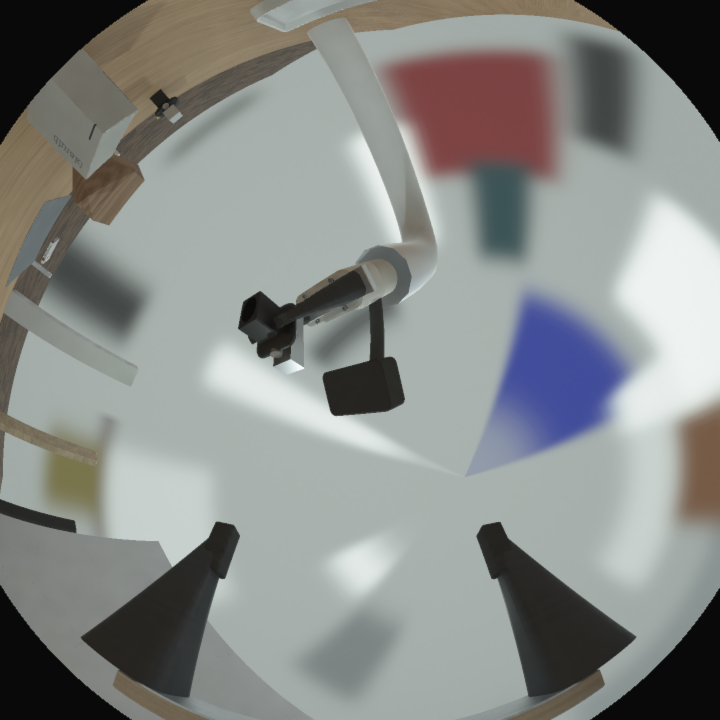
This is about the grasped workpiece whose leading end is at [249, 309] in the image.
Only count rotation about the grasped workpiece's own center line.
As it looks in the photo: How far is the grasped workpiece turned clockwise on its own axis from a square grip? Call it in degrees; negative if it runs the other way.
-15
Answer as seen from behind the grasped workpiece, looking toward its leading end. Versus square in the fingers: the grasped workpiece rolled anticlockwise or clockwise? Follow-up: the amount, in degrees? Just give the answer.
Clockwise, 15°
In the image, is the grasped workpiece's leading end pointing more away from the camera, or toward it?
Toward
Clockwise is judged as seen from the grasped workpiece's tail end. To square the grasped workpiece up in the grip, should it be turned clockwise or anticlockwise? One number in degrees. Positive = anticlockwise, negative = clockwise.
15
